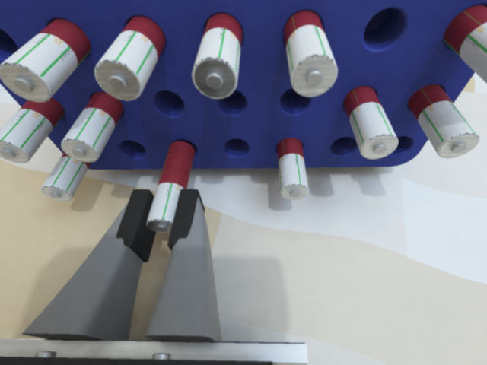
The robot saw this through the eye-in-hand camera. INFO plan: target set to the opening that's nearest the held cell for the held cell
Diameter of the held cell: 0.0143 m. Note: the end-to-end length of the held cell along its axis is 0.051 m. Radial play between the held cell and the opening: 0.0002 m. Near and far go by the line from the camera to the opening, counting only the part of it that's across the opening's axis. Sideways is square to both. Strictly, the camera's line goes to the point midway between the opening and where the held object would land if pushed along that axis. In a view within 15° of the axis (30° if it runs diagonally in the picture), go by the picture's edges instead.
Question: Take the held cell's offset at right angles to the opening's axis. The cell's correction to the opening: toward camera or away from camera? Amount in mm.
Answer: Away from camera, 1.9 mm.
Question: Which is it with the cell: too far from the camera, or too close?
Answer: Too close to the camera, 1.9 mm.
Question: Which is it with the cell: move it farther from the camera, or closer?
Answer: Move it farther from the camera, 1.9 mm.
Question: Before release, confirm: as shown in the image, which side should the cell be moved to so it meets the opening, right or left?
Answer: Right
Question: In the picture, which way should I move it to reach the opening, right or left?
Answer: right
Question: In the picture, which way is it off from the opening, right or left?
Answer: left
